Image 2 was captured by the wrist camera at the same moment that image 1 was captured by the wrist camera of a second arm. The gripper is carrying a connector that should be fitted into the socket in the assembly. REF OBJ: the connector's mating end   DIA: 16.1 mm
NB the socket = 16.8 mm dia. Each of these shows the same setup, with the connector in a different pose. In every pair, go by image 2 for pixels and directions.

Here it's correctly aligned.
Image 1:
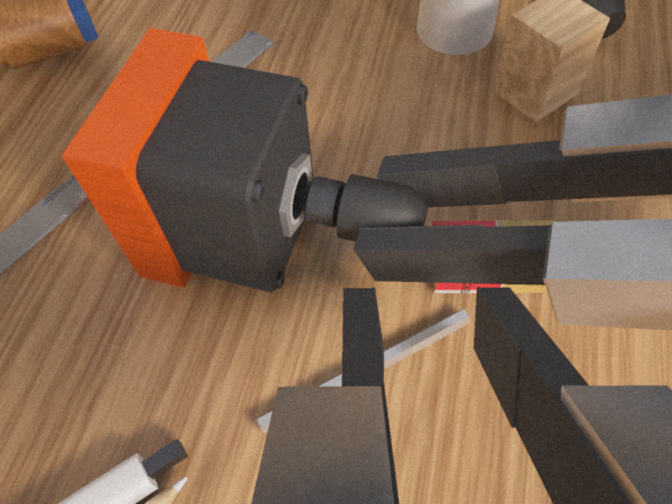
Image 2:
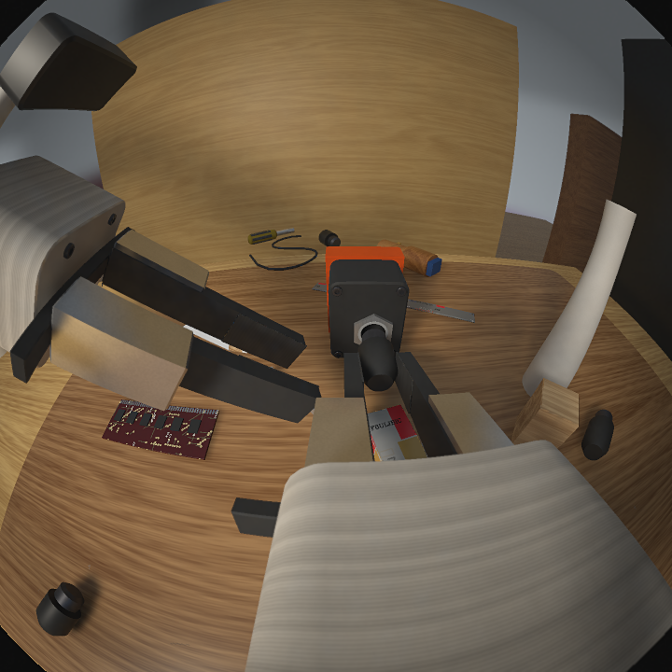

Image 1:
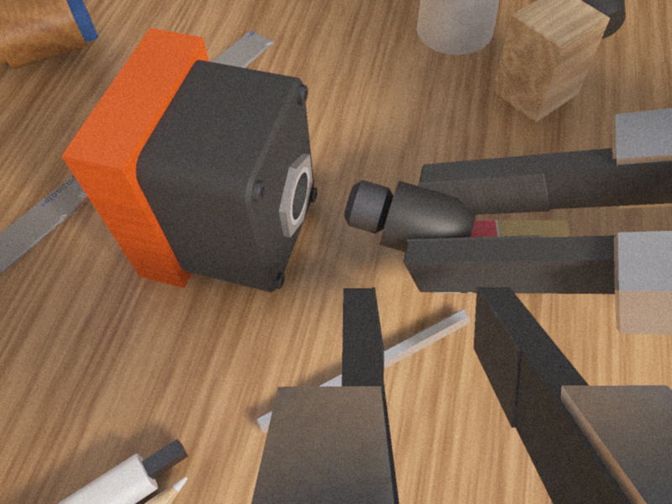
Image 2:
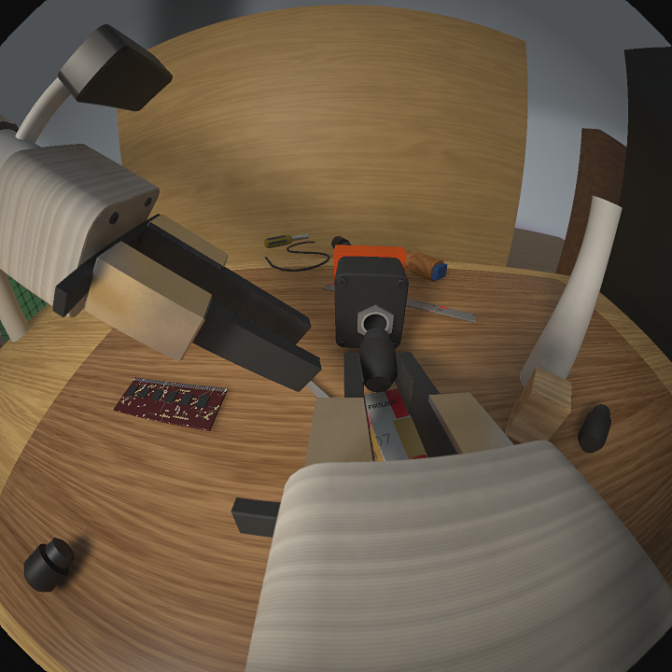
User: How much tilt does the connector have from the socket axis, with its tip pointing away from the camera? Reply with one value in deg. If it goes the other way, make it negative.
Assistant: -6
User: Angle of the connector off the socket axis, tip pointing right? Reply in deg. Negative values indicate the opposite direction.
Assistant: 1
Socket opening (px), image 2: (375, 324)
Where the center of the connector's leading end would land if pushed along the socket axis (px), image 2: (375, 319)
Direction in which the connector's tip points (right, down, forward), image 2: [0.08, -0.68, 0.73]

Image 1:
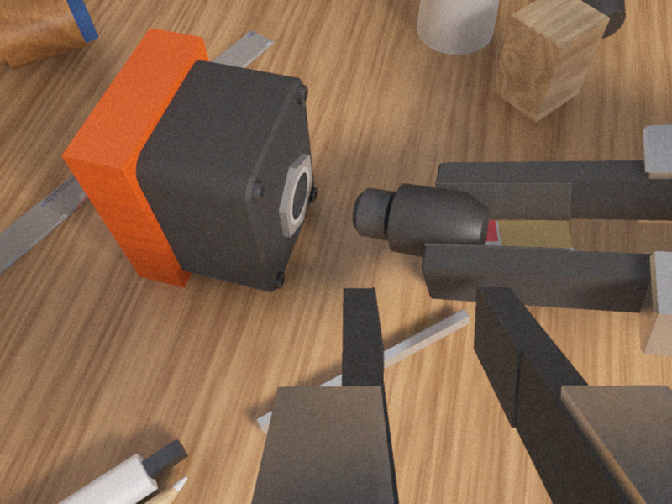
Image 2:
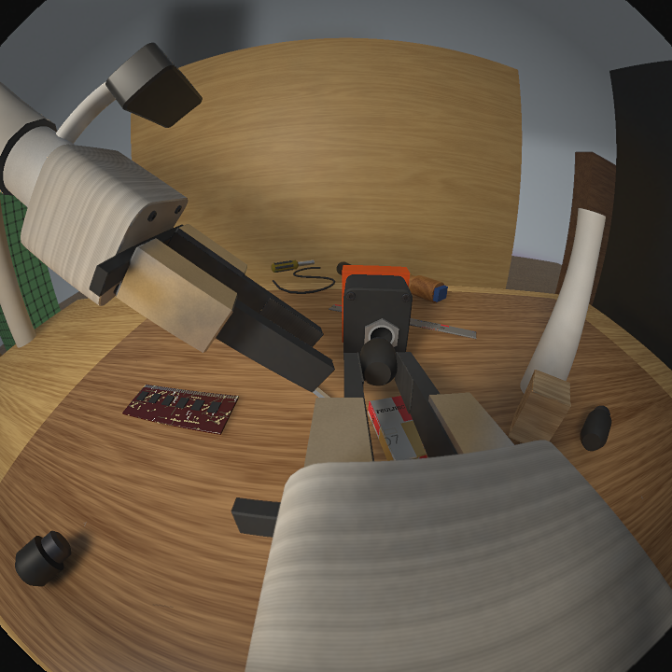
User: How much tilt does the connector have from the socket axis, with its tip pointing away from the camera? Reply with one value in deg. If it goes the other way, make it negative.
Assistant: 11
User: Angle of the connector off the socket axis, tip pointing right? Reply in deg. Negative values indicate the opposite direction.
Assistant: 2
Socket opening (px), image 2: (381, 337)
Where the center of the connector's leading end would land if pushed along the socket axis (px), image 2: (376, 331)
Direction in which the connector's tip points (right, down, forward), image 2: [0.15, -0.32, 0.94]

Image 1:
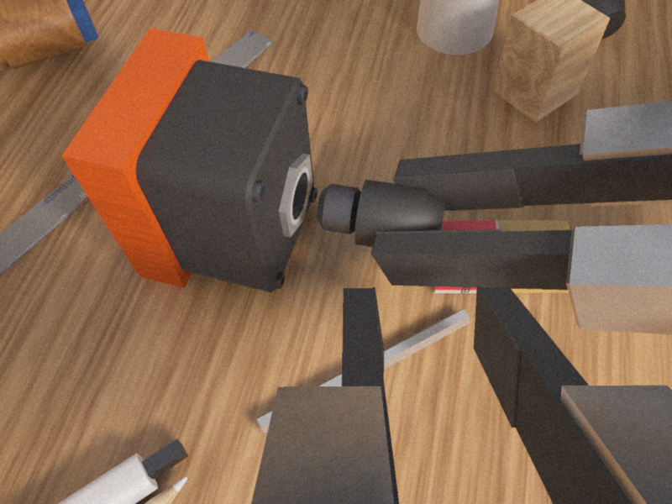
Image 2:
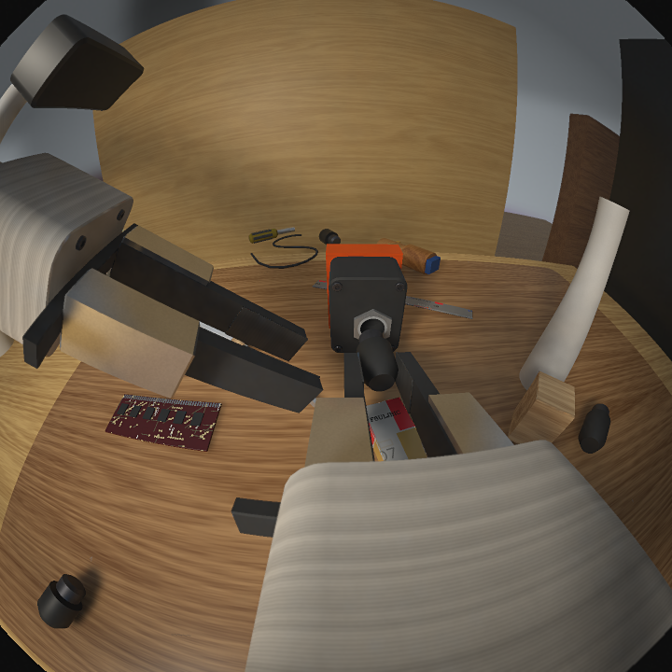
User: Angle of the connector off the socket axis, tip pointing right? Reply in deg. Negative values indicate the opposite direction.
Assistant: -4
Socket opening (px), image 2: (372, 328)
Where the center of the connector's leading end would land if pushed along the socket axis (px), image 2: (369, 328)
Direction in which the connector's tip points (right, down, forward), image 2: [-0.06, -0.63, 0.78]
